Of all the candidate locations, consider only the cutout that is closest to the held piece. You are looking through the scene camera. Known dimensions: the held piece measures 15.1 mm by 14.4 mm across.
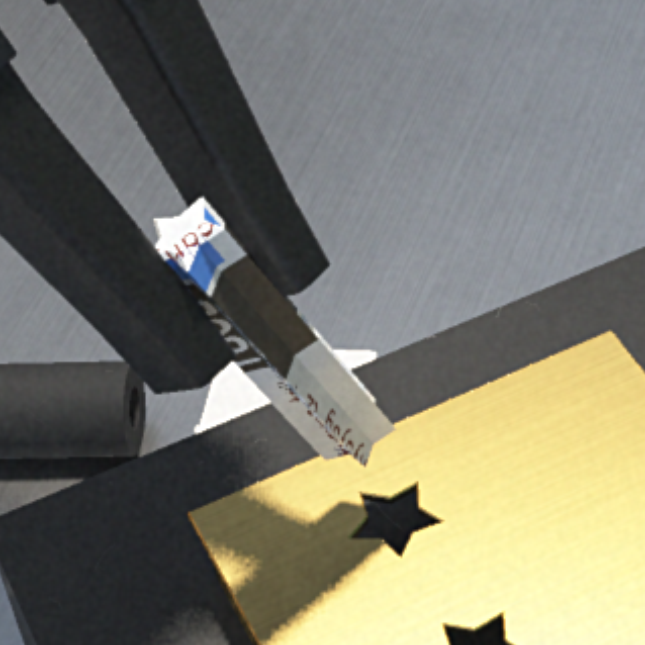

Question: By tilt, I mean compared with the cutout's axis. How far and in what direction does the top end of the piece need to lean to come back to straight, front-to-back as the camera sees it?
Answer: 7° away from the camera
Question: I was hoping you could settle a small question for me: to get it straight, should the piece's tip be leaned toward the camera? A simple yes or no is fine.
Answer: Yes
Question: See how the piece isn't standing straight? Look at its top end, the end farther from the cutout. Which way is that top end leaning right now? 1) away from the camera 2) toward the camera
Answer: 2
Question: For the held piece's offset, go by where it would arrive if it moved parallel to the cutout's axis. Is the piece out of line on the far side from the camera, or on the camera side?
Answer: On the far side from the camera, 4.1 mm.
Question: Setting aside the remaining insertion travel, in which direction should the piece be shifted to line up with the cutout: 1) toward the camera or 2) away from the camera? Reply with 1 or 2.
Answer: 1
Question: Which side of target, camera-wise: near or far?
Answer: Far.
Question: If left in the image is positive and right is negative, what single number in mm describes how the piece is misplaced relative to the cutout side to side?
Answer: +4.1 mm
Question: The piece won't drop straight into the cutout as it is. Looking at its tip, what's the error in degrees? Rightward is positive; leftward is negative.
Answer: +20°
